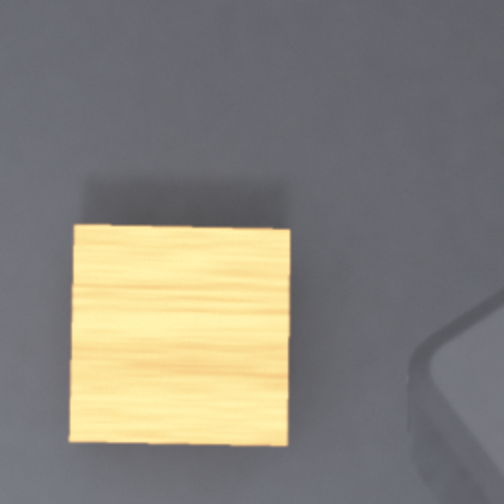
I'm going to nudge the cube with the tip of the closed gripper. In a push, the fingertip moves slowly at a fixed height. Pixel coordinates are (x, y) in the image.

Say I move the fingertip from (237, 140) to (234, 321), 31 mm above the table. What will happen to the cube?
It slides, and turns clockwise by about 25° (seen from above).
